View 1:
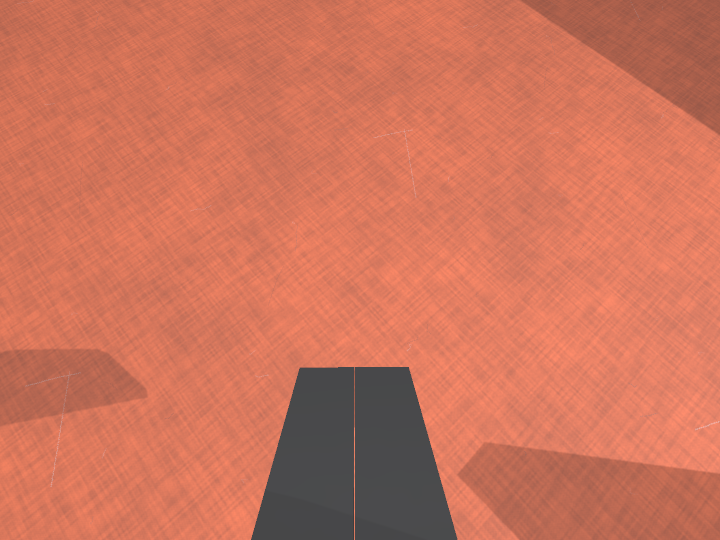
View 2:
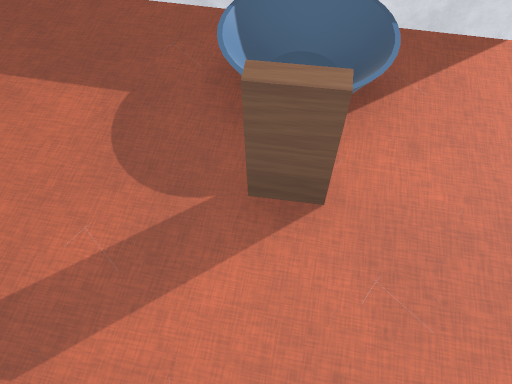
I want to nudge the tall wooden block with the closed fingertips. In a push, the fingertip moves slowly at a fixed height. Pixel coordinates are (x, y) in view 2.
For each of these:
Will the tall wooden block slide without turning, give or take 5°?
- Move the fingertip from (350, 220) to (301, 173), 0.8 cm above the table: No
